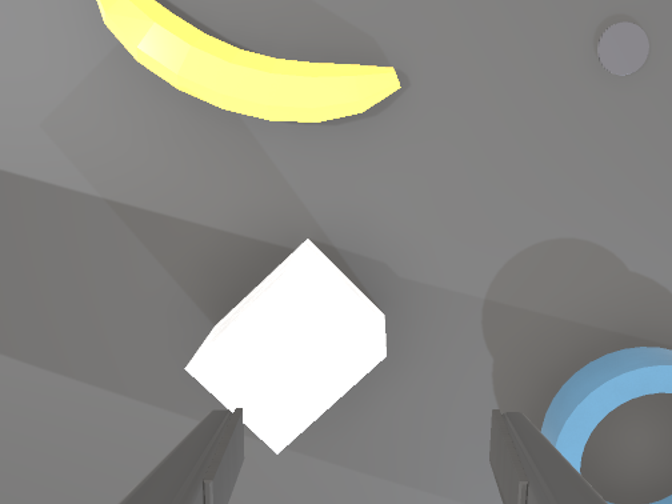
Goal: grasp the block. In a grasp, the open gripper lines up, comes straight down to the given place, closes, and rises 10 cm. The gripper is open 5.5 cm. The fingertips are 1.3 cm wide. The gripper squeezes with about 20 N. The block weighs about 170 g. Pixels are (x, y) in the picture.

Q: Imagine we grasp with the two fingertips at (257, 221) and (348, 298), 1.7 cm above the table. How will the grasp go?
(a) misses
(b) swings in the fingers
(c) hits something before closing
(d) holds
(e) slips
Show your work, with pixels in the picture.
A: Way in: a finger hits the block at (336, 334).
Answer: c
